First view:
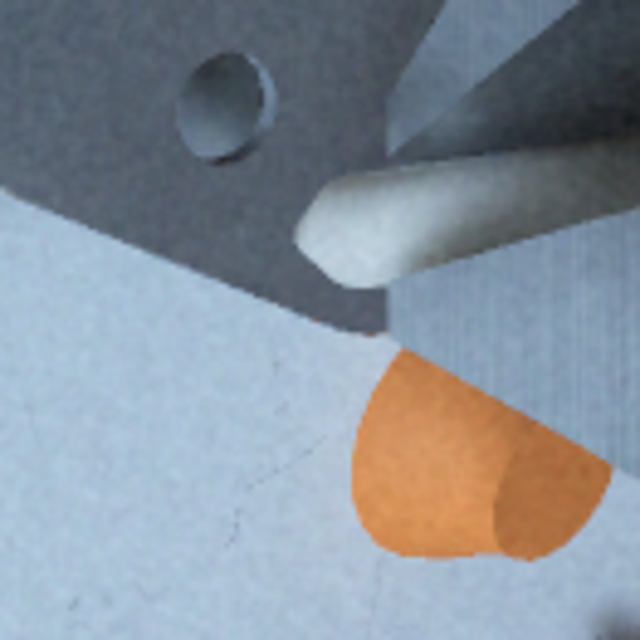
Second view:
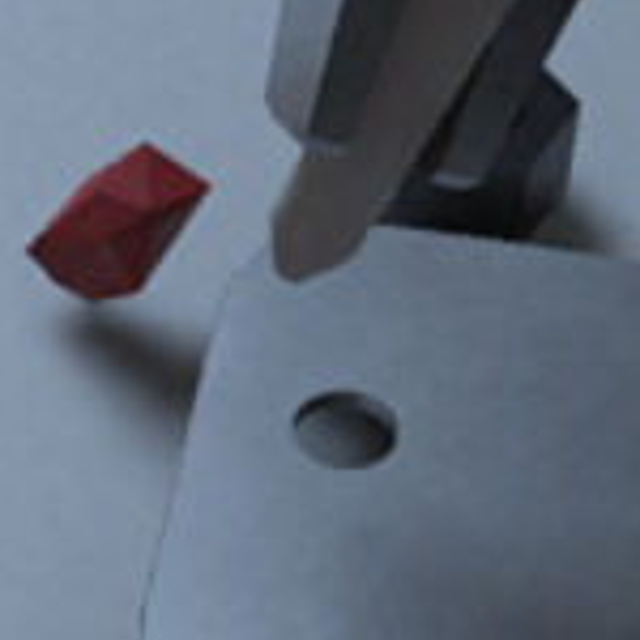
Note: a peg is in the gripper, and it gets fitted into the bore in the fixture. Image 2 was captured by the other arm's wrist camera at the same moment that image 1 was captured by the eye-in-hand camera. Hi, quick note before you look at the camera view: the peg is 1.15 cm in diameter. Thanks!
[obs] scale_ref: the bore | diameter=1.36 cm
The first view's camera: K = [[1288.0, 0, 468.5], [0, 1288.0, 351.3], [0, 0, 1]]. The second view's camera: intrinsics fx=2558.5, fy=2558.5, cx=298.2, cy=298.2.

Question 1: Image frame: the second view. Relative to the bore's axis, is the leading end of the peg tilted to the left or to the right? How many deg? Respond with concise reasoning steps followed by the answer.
Leading end at x=289, y=270
30 mm back along its center line: x=399, y=87
If it were straight, that would be at x=300, y=75
The difference has a component of 99.6 px to the right
At about 8.97 px/mm, that's 99.6 / 8.97 = 11.1 mm
Its back end leans asin(11.1 / 30) = 22° that way, so its leading end points to the left
Answer: 22° left
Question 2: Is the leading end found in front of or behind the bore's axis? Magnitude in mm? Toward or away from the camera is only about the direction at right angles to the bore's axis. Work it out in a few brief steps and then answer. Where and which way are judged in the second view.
The second view: leading end at x=289, y=270, bore at x=345, y=429
The first view: leading end at x=311, y=235, bore at x=228, y=109
Let g be the gap along the axis, d the offset away from the second view's camera, and s the offset to the right in the second view
s ≈ -8.2 mm
In the second view it looks 18.3 mm out along the axis: 0.68 g + 0.73 d + 0.01 s = 18.3
In the first view it looks 12.9 mm out along the axis: 0.58 g - 0.82 d - 0.03 s = 12.9
Solving: g = 24.8 mm, d = 2.1 mm
Answer: 2.1 mm behind
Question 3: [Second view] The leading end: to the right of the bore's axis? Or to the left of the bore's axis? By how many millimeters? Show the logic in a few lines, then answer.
Leading end at x=289, y=270, bore at x=345, y=429
Gap along the axis ≈ 24.9 mm
Pushed straight in, it lands at x=280, y=412
Its miss has a component of 65.6 px to the left
Scale that way ≈ 7.96 px/mm
Offset = 65.6 / 7.96 = 8.2 mm
Answer: 8.2 mm left
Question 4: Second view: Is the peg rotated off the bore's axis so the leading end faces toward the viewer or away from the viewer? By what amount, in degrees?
4° toward
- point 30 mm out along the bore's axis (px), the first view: x=385, y=182
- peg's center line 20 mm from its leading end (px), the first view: x=445, y=222
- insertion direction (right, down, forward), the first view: [-0.66, -0.37, 0.65]
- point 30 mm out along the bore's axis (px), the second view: x=360, y=256
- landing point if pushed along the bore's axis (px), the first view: x=188, y=169
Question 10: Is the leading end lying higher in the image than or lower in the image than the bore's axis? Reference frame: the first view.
lower
